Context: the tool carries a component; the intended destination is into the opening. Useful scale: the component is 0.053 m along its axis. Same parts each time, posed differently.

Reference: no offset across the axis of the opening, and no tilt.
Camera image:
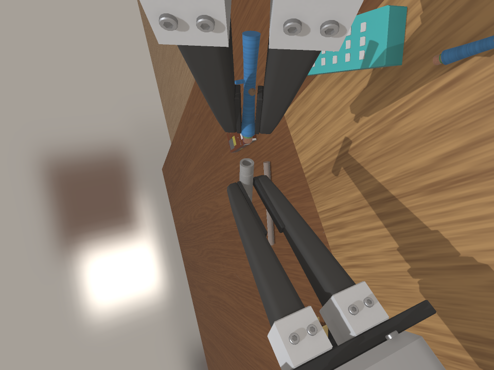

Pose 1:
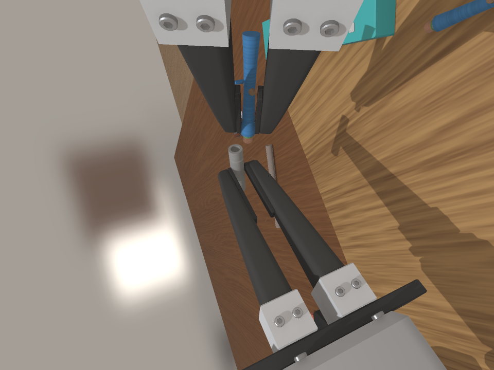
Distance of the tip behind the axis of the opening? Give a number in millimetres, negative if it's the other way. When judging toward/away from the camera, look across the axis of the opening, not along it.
-4.4
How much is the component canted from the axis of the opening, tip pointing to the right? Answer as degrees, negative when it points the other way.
-4.6
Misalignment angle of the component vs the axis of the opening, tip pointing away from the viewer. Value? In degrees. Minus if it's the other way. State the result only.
-3.0
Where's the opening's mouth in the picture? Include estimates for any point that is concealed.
(235, 148)
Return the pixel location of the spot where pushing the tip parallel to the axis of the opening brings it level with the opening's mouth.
(248, 153)
